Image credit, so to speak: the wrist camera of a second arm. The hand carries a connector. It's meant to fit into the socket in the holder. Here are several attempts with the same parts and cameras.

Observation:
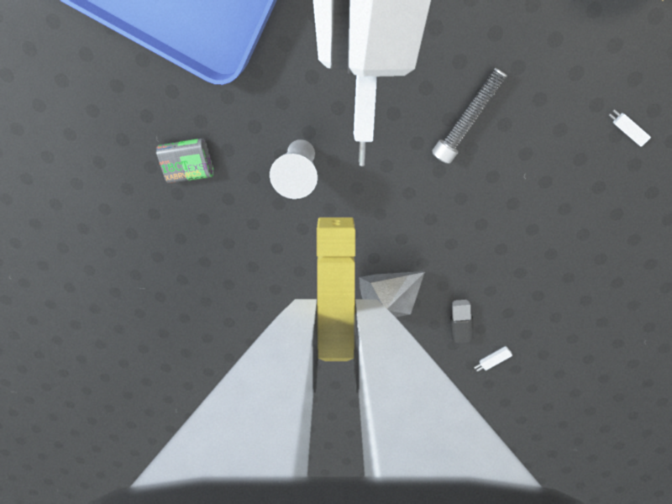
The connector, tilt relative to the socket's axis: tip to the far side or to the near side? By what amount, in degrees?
Far side, 8°
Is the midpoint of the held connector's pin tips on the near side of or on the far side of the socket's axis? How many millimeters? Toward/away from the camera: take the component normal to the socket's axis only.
Near side, 0.8 mm
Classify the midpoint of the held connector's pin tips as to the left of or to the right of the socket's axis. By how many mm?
Right, 7.1 mm
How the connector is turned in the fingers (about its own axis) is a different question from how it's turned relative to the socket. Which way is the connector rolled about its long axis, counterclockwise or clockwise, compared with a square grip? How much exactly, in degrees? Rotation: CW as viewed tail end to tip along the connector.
Clockwise, 27°
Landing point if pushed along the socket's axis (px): (360,223)
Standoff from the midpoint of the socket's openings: 16.9 mm

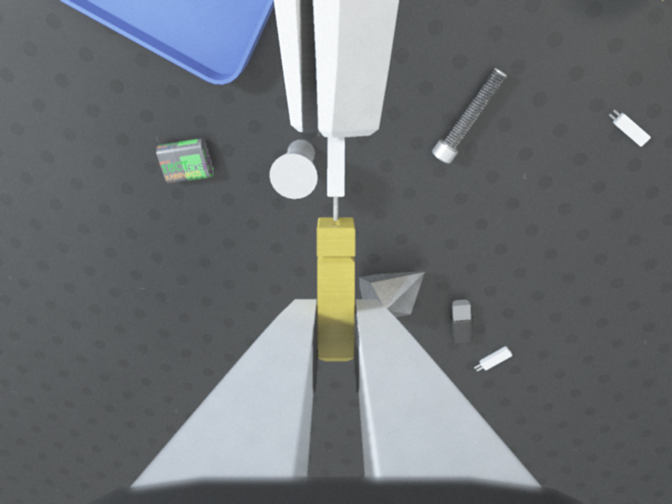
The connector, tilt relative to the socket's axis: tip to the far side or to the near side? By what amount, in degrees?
Near side, 5°
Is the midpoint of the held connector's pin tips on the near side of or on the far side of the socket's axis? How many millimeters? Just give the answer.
Far side, 2.7 mm
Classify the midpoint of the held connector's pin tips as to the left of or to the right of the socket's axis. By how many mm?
0.0 mm
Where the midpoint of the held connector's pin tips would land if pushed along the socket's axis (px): (336,220)
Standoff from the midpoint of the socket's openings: 0.4 mm

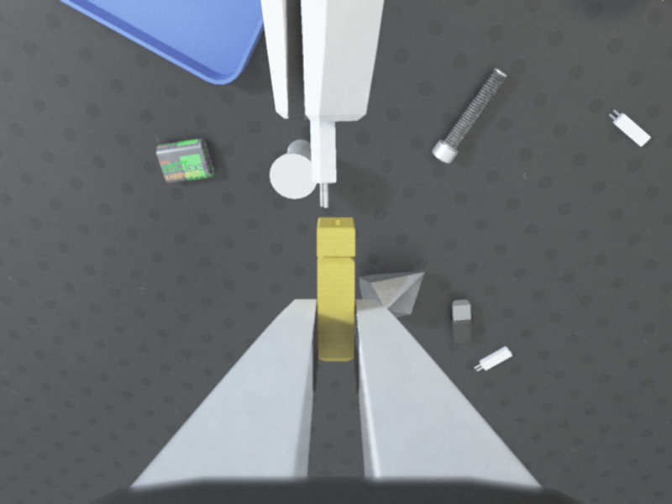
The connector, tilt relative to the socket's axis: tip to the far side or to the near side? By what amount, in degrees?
Near side, 5°
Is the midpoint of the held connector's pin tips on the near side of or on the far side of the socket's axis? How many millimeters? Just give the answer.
Far side, 1.7 mm
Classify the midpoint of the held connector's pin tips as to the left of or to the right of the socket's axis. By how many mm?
Left, 3.2 mm
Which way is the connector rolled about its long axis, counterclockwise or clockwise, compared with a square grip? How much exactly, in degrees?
Clockwise, 14°
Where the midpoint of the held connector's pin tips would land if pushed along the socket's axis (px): (324,221)
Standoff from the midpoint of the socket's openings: 4.3 mm

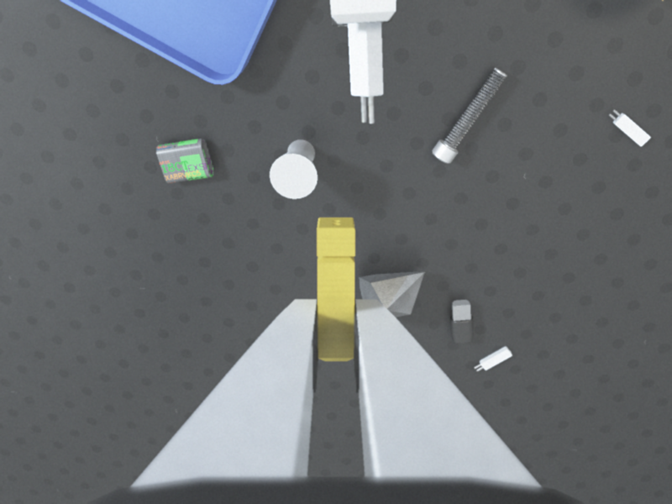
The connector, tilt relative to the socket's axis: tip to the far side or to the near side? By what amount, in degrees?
Far side, 3°
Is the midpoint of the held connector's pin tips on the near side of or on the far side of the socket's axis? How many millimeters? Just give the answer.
Near side, 4.3 mm
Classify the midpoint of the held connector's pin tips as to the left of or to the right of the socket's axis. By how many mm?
Right, 8.6 mm
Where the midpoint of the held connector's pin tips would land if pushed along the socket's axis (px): (366,226)
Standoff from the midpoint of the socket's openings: 28.1 mm

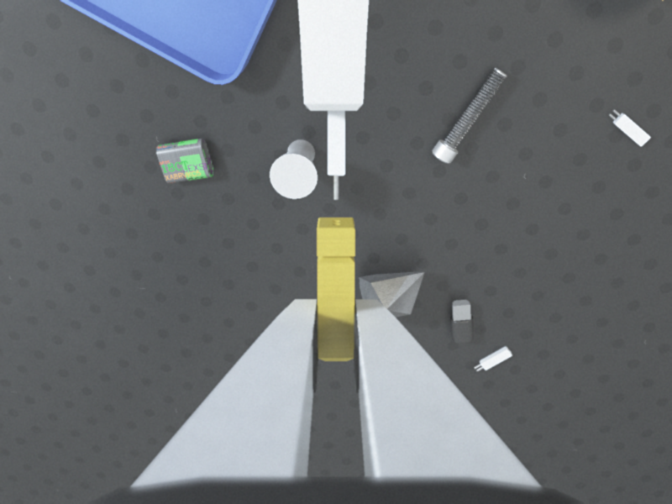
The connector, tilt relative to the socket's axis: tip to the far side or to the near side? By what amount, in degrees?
0°
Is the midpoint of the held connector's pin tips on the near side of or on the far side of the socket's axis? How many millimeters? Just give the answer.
Far side, 0.1 mm
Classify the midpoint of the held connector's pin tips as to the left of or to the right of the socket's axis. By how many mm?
Right, 0.1 mm
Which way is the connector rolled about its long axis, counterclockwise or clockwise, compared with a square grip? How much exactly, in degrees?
0°
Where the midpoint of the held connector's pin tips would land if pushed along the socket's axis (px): (336,222)
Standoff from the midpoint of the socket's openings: 7.1 mm

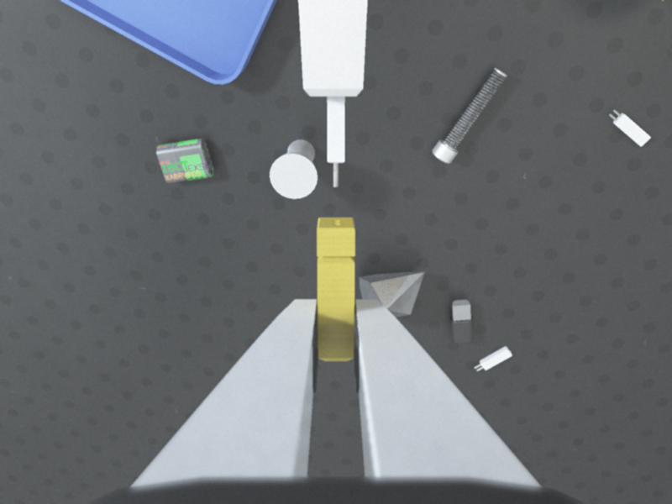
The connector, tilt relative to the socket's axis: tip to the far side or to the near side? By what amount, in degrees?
0°
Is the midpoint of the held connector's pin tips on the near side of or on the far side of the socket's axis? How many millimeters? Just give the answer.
0.0 mm
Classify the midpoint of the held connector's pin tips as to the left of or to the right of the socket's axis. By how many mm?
0.0 mm
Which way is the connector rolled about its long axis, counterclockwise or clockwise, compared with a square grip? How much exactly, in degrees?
0°
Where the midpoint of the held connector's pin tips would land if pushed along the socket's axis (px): (336,222)
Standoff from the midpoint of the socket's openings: 10.6 mm

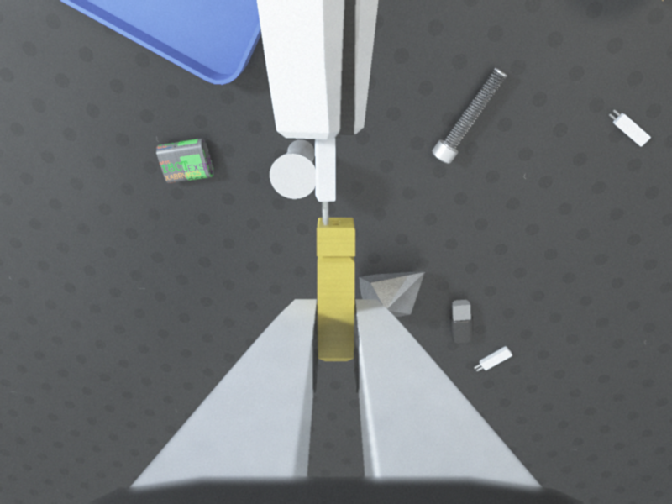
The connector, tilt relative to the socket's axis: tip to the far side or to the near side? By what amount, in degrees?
0°
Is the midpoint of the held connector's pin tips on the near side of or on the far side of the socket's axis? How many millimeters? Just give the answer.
Near side, 1.1 mm
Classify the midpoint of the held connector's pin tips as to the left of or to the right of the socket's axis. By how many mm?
Left, 3.0 mm
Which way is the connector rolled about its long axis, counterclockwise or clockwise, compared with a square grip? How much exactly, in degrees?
Counterclockwise, 31°
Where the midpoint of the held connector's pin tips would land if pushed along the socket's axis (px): (325,223)
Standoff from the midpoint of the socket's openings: 0.2 mm

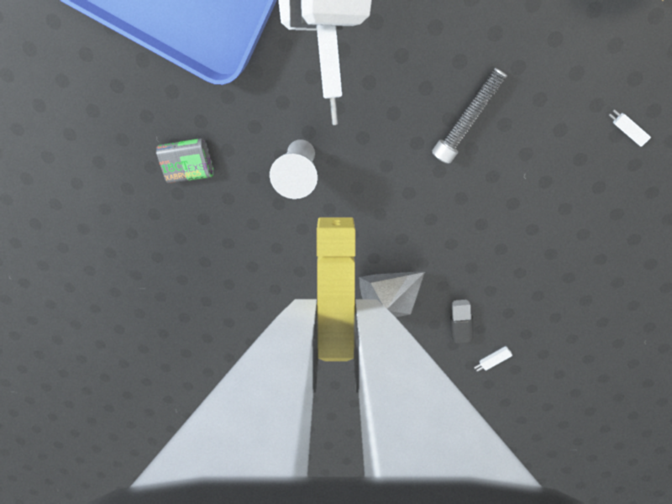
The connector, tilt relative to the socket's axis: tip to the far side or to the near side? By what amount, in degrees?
0°
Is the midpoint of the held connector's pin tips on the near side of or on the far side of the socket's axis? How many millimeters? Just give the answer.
Near side, 3.0 mm
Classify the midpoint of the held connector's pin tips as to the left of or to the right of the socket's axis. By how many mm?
Left, 0.2 mm
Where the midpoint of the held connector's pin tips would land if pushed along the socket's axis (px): (335,225)
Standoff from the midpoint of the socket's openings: 27.6 mm
